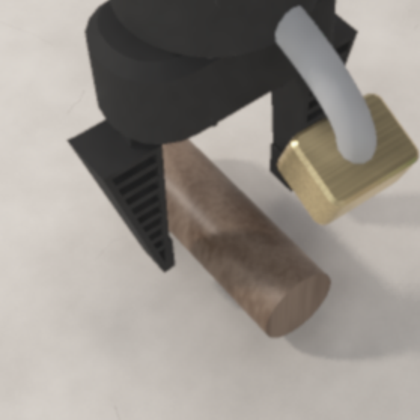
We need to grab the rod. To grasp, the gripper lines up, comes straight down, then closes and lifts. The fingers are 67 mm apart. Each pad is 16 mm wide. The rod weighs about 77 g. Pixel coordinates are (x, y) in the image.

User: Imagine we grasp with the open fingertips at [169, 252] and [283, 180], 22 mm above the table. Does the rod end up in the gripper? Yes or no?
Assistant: Yes
